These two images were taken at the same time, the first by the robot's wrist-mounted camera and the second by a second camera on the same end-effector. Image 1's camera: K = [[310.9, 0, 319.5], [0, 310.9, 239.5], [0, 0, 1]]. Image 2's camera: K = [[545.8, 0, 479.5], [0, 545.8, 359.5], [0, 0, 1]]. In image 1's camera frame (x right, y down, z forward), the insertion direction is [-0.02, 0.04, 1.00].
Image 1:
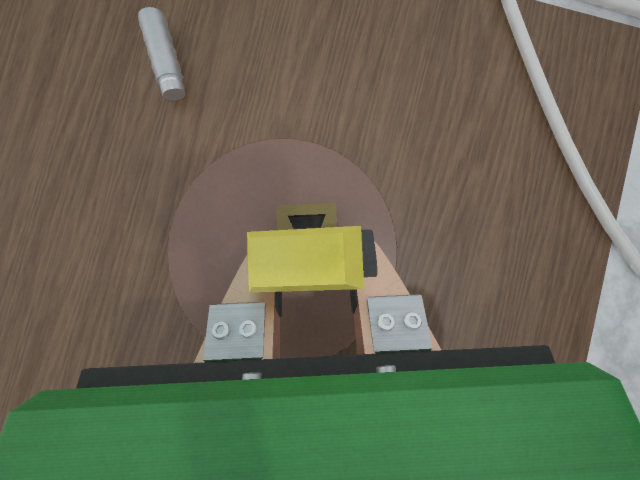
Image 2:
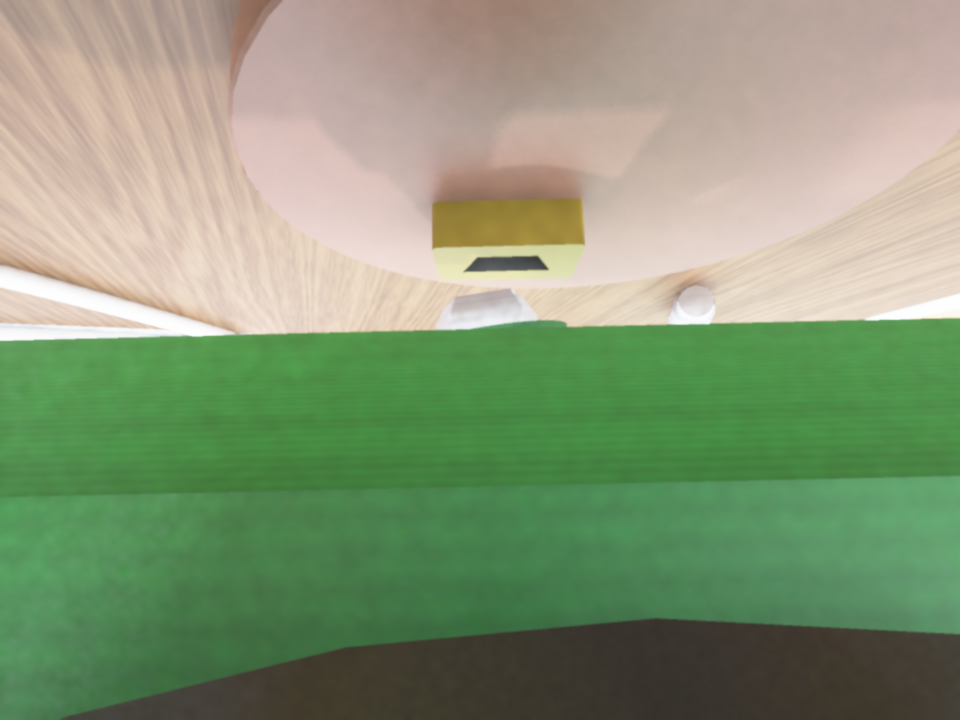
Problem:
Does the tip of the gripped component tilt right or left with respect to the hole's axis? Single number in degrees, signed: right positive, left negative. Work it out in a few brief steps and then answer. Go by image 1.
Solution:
Tip at (319, 258)
50 mm back along its center line: (298, 260)
If it were straight, that would be at (322, 261)
The difference has a component of 24.8 px left
At about 3.66 px/mm, that's 24.8 / 3.66 = 6.8 mm
Its rear end leans asin(6.8 / 50) = 8° that way, so its tip points right
So: +8

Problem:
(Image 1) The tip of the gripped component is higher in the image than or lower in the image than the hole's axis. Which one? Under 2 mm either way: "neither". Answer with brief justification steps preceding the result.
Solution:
Tip at (319, 258), hole at (307, 223)
Gap along the axis ≈ 11.9 mm
Pushed straight in, it lands at (319, 257)
Its miss has a component of 34.3 px toward the bottom of the picture
Scale that way ≈ 2.11 px/mm
Offset = 34.3 / 2.11 = 16.3 mm
So: lower

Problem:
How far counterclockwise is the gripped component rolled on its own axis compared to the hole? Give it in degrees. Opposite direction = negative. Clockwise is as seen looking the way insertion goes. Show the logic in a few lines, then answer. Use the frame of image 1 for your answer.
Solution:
Across its tip, its midline runs from (319, 251) to (320, 265)
Matched to the hole, that would run from (319, 251) to (320, 265)
So it's rolled about 0°
So: 0
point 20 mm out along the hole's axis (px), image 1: (305, 218)
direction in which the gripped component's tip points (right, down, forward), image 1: [0.12, 0.05, 0.99]
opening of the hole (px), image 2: (506, 264)
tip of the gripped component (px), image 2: (482, 298)
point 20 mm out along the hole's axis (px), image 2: (510, 362)
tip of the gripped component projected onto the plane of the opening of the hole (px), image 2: (480, 230)
